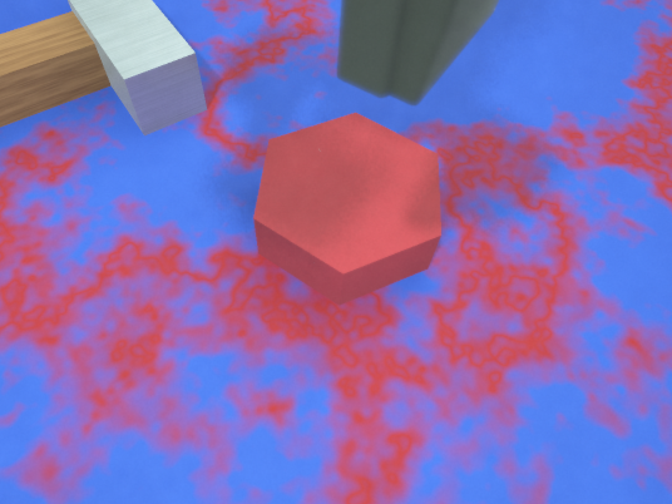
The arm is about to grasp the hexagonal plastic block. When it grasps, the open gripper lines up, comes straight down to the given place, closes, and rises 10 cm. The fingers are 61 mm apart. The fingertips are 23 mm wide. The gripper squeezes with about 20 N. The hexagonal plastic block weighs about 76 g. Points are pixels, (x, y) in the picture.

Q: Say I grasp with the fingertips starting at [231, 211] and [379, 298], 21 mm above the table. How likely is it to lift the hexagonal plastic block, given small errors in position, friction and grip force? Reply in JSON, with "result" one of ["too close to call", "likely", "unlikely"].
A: {"result": "too close to call"}
